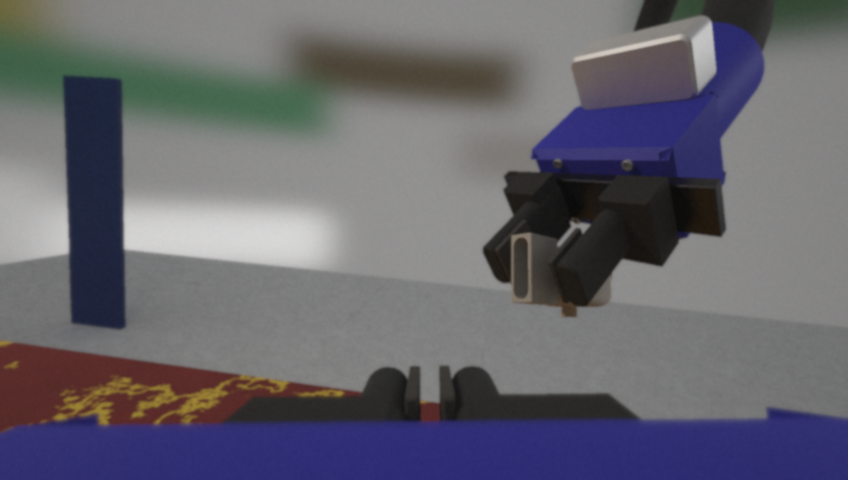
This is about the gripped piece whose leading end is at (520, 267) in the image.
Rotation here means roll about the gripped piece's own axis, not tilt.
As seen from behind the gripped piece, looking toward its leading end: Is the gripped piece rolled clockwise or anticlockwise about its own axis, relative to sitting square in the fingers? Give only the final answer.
Clockwise

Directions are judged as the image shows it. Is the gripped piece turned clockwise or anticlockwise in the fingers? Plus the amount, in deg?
15° anticlockwise

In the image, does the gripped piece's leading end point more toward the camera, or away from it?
Toward
